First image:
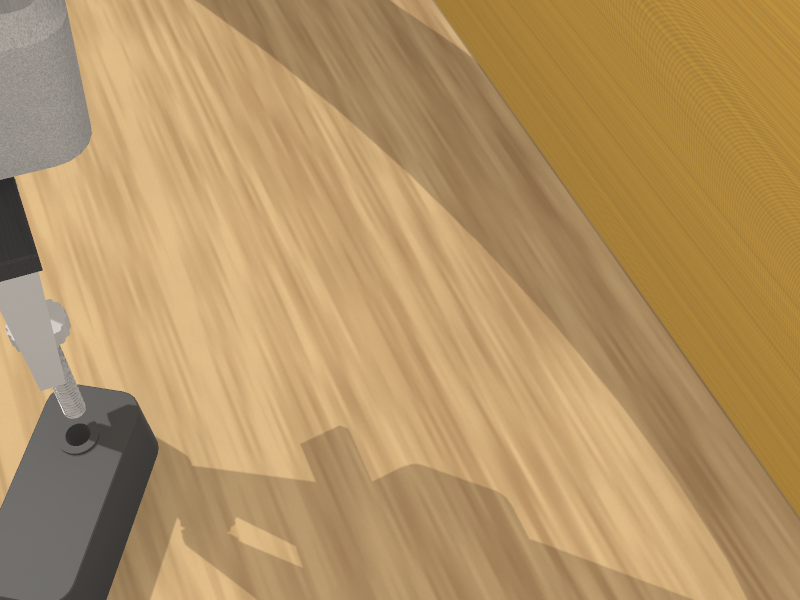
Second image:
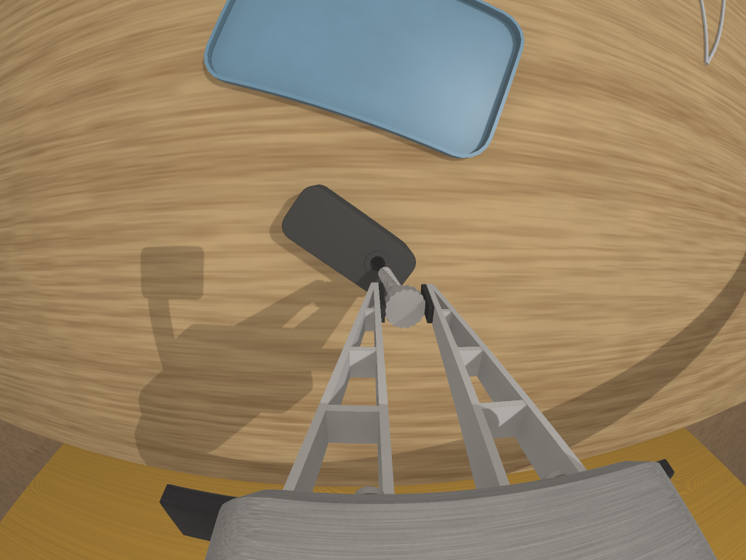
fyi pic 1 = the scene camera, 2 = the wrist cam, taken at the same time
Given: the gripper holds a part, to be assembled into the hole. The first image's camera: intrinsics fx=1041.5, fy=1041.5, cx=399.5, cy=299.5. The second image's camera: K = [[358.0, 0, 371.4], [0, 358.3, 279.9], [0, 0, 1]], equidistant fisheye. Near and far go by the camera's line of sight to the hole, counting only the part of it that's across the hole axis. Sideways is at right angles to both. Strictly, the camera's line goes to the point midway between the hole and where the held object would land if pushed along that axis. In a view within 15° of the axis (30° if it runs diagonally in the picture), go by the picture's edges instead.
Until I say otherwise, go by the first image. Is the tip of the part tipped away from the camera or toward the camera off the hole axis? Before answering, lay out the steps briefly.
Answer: Tip at (75, 410)
10 mm back along its center line: (67, 393)
If it were straight, that would be at (66, 396)
The difference has a component of 2.1 px away from the camera
At about 2.38 px/mm, that's 2.1 / 2.38 = 0.9 mm
Its rear end leans asin(0.9 / 10) = 5° that way, so its tip points toward the camera
Answer: Toward
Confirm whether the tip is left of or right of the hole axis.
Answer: Right
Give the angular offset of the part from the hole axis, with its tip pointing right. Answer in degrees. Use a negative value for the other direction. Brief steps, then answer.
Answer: Tip at (75, 410)
10 mm back along its center line: (67, 393)
If it were straight, that would be at (66, 396)
The difference has a component of 2.6 px right
At about 3.02 px/mm, that's 2.6 / 3.02 = 0.9 mm
Its rear end leans asin(0.9 / 10) = 5° that way, so its tip points left
Answer: -5
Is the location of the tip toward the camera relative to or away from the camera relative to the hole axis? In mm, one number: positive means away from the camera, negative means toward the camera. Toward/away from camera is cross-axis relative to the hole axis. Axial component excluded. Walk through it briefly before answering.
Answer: The first image: tip at (75, 410), hole at (78, 434)
The second image: tip at (384, 273), hole at (377, 263)
Let g be the gap along the axis, d the offset away from the first image's camera, and s the offset to the right in the first image
s ≈ 3.6 mm
In the first image it looks 7.9 mm out along the axis: 0.54 g + 0.84 d - 0.01 s = 7.9
In the second image it looks 2.6 mm across the axis (right is positive): 1.0 d - 0.07 s = 2.6
Solving: g = 10.3 mm, d = 2.9 mm
Answer: 2.9
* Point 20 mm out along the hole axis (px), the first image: (61, 408)
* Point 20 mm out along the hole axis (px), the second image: (380, 272)
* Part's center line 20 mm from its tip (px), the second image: (392, 285)
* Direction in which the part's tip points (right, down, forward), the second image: [-0.16, -0.35, 0.93]
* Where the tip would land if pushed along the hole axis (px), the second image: (383, 268)
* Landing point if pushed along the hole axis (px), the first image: (83, 423)
